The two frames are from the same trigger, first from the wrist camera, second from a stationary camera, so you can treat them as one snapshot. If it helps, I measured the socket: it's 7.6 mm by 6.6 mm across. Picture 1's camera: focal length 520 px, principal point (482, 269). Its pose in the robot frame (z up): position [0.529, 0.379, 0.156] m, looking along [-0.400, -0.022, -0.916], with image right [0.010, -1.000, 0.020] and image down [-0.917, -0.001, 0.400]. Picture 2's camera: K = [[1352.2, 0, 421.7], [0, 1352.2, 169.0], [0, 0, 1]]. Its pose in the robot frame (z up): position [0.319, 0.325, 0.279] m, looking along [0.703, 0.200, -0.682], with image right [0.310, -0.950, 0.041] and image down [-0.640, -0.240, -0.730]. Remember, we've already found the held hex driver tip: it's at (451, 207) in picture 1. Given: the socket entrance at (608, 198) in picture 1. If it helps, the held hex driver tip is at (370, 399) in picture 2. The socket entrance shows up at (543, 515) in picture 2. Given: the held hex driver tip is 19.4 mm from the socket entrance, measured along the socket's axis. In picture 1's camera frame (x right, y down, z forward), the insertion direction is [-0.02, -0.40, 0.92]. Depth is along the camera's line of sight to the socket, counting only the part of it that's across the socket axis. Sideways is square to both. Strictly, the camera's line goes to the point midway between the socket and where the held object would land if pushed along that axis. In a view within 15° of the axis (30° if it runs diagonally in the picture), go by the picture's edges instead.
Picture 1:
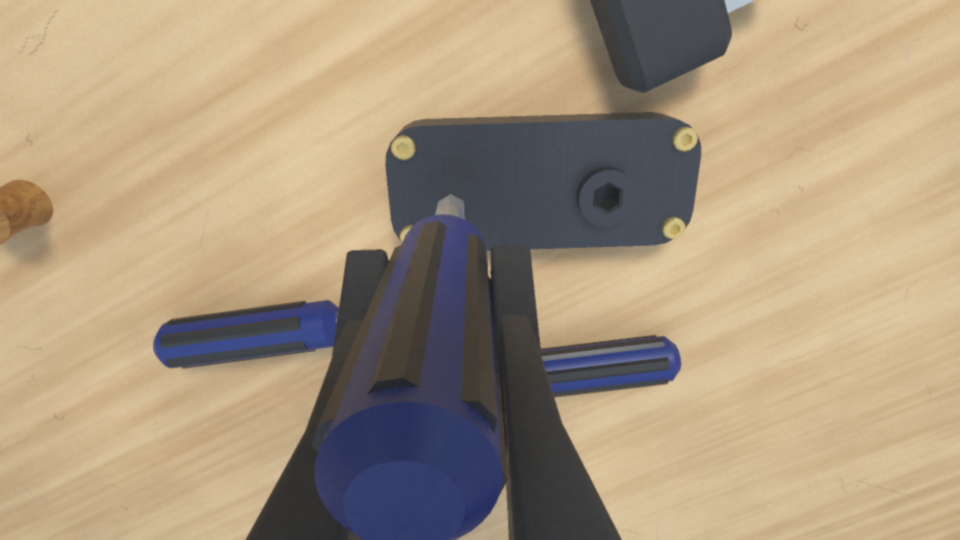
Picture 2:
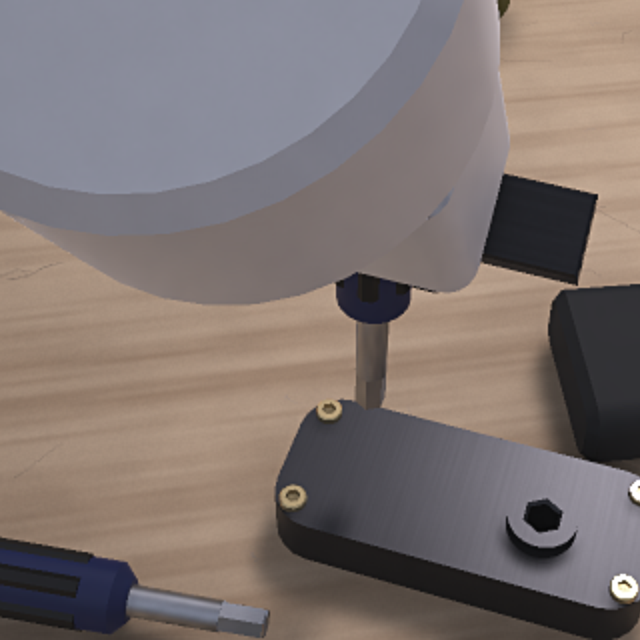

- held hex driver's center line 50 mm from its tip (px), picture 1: (437, 295)
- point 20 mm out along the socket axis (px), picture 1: (628, 221)
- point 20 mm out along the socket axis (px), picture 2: (552, 463)
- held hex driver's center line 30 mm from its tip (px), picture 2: (373, 306)
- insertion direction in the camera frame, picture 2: [-0.04, 0.73, 0.68]
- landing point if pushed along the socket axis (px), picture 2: (368, 451)
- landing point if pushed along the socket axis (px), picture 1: (454, 186)
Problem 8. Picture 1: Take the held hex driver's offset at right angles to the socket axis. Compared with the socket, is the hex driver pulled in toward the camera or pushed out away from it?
Pulled in
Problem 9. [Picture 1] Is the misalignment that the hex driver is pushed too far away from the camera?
No
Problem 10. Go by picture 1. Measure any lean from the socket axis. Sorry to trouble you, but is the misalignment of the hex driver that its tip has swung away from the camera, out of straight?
Yes
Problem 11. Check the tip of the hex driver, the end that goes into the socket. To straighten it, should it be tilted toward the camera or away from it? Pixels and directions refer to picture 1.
Toward the camera
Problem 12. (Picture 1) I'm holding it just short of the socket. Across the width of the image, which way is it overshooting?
To the left.
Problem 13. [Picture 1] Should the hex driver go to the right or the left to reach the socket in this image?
The right
